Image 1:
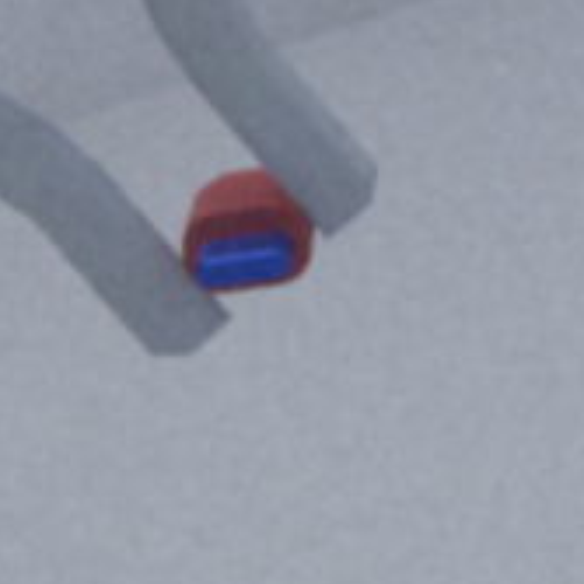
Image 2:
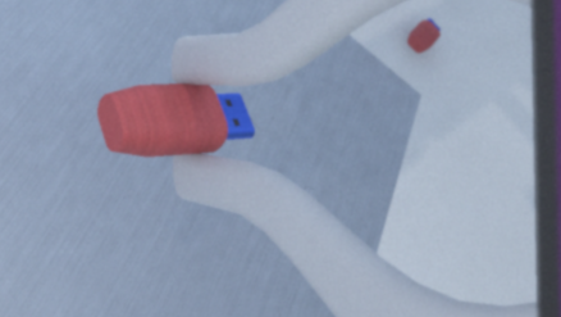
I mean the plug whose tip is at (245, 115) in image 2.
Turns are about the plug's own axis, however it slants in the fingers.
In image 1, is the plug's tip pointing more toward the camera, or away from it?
toward
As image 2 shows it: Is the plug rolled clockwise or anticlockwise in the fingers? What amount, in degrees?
anticlockwise, 31 deg
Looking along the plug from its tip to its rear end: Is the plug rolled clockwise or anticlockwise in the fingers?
clockwise
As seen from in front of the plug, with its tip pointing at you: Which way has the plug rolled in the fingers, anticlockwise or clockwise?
clockwise
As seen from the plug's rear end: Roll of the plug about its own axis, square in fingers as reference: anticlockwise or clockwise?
anticlockwise
